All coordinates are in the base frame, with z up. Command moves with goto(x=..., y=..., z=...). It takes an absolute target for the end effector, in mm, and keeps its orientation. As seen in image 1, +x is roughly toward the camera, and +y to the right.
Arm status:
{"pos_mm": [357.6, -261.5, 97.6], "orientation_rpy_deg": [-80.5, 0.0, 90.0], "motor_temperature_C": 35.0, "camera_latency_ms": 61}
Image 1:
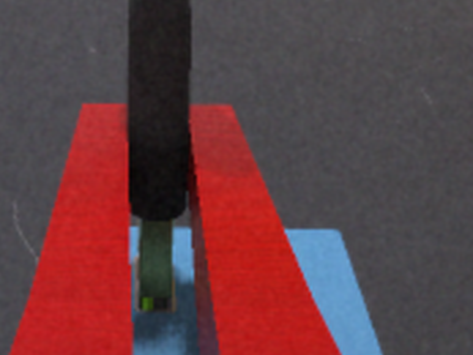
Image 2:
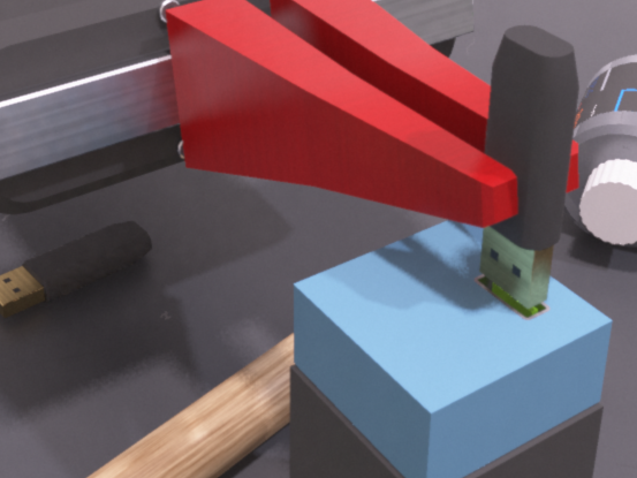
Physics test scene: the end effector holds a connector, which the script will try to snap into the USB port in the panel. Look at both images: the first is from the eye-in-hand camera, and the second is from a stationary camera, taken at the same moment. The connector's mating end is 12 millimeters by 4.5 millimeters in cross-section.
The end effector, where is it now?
[357.6, -261.5, 97.6]
